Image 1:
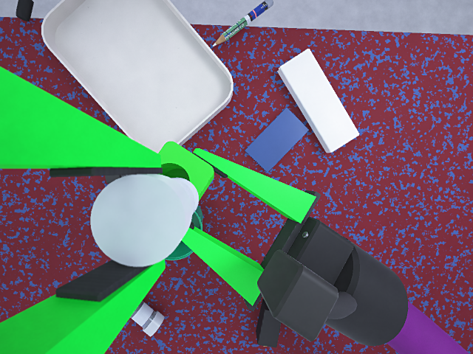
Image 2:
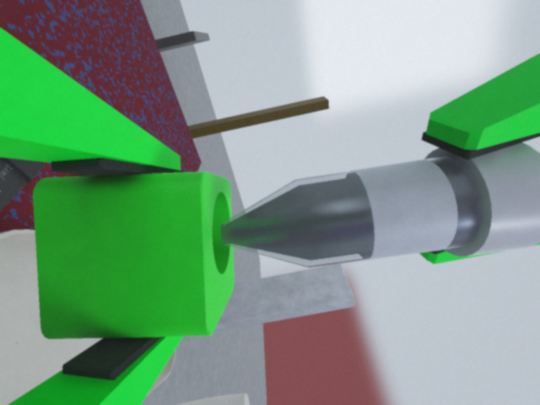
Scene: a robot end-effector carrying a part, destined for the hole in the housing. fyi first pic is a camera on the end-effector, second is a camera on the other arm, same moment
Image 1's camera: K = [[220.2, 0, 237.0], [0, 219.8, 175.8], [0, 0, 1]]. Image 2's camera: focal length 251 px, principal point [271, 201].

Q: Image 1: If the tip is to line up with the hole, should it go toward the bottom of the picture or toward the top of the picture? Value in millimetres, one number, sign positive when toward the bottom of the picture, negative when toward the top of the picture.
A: -7.5
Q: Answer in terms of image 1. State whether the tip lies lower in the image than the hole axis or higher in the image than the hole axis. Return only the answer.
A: Lower
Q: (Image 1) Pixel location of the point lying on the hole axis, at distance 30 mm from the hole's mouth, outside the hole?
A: [156, 179]
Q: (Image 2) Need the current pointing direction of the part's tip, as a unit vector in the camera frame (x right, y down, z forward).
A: [-0.99, 0.15, 0.04]
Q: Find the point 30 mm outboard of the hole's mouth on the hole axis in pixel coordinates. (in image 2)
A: [320, 229]
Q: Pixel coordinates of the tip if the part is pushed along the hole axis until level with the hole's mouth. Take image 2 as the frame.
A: [212, 234]
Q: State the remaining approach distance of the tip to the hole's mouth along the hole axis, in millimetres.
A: 2.9 mm
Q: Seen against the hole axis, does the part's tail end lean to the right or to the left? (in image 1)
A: Left
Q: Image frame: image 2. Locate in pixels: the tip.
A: [223, 234]
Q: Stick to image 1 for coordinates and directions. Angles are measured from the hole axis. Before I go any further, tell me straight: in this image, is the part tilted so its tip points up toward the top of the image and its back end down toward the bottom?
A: Yes
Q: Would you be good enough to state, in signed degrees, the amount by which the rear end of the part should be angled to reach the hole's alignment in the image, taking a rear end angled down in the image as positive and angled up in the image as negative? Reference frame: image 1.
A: -6°
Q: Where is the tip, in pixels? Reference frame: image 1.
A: [184, 195]
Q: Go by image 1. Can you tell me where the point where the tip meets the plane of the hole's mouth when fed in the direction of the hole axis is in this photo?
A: [184, 195]
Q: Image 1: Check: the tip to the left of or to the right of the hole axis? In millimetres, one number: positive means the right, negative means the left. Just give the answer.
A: 9.6
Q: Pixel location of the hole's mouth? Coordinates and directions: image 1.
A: [169, 182]
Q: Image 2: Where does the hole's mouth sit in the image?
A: [222, 232]
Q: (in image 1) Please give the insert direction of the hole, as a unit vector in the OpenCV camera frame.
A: [-0.10, 0.08, 0.99]
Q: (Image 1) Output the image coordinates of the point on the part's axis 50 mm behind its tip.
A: [159, 209]
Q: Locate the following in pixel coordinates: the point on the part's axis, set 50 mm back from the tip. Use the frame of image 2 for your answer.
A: [418, 205]
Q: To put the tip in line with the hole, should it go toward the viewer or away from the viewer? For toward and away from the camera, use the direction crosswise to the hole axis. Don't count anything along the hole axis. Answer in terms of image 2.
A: Away
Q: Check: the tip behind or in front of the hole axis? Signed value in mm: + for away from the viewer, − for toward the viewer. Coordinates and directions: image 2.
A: -12.2
